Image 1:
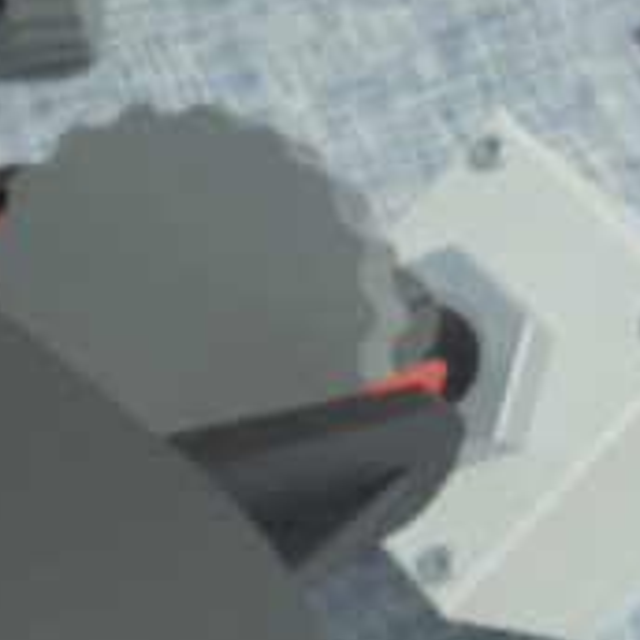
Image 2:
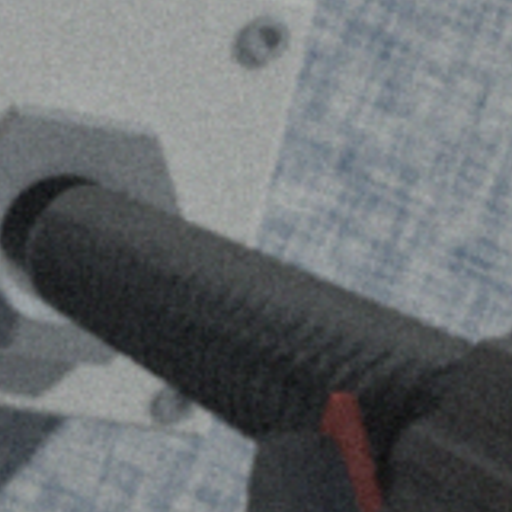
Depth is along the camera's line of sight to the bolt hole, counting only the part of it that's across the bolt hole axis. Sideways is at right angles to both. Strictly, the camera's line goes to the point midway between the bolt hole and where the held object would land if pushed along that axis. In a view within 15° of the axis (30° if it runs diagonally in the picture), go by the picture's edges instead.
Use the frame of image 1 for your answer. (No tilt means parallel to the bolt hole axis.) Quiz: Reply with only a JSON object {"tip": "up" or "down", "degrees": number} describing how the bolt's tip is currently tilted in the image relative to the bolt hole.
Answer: {"tip": "up", "degrees": 5}
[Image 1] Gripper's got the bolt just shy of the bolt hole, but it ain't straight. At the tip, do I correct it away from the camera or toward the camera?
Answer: Toward
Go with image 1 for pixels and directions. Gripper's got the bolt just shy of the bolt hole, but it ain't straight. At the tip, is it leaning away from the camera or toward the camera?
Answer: Away
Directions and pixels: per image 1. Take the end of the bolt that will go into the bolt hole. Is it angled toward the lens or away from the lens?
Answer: Away from the lens
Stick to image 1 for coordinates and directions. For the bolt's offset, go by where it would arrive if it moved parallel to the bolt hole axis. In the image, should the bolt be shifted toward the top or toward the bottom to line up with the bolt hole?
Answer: Toward the bottom
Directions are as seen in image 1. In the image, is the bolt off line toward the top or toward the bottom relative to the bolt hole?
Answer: Toward the top
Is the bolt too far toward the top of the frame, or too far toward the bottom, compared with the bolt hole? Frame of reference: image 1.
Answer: Too far toward the top
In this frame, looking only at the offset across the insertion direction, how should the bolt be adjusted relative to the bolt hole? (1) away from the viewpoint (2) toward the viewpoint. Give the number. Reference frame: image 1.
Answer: 1
